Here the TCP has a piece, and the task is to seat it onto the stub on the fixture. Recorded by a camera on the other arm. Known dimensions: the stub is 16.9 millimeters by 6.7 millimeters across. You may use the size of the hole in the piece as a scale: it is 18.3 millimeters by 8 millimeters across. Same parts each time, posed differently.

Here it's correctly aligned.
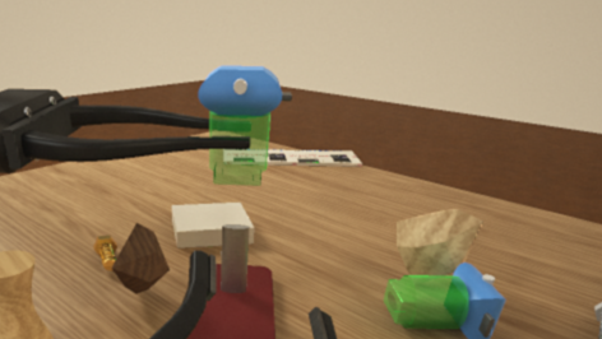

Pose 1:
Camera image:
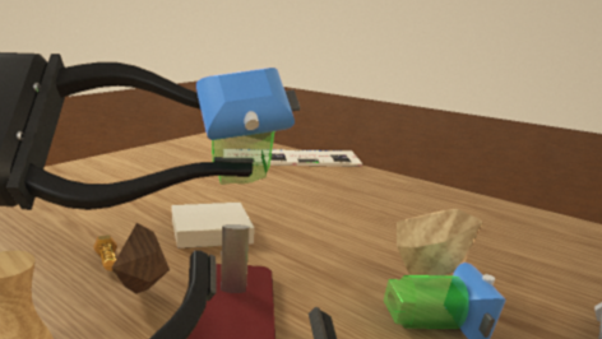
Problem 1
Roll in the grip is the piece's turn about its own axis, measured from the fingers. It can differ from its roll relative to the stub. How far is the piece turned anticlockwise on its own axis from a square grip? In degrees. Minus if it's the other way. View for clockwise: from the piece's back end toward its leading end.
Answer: +14.4

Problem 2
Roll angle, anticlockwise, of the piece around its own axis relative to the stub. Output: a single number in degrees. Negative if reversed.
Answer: +14.4

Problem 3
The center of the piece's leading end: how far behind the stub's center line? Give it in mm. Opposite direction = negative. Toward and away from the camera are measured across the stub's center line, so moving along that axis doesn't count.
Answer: +1.1

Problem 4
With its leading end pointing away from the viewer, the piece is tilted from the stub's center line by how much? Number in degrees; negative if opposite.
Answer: +33.0

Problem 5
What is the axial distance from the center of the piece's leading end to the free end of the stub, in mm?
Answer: 34.3
